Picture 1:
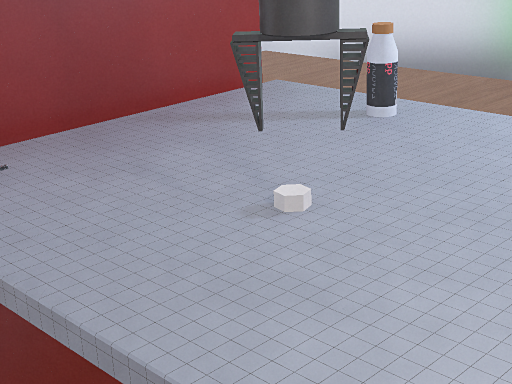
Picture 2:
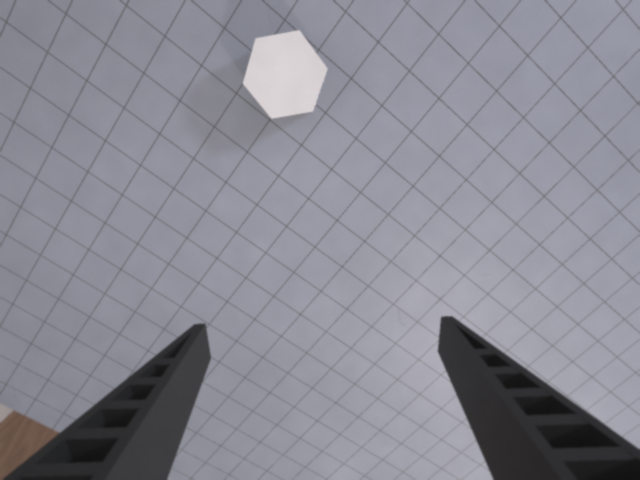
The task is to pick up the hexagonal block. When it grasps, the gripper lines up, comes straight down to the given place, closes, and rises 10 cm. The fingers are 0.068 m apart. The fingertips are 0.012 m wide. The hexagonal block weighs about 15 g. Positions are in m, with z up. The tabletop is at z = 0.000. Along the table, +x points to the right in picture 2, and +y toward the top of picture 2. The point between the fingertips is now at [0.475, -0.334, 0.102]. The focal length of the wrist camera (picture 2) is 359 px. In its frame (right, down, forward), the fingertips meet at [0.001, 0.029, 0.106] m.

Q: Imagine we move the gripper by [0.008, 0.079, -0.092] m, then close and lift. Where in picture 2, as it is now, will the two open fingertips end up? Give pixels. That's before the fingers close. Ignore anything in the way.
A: [264, 77] and [412, 72]

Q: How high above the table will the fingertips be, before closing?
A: 0.010 m

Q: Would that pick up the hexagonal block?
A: No
